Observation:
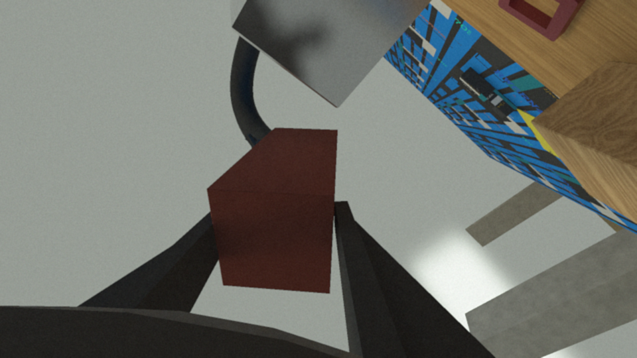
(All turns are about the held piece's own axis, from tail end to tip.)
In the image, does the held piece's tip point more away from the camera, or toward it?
away
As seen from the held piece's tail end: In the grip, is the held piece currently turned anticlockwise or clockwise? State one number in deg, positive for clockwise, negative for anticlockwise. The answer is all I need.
+3
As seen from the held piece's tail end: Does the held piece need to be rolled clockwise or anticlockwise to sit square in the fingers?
anticlockwise
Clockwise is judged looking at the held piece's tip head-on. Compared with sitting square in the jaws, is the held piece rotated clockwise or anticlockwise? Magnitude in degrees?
anticlockwise, 3°
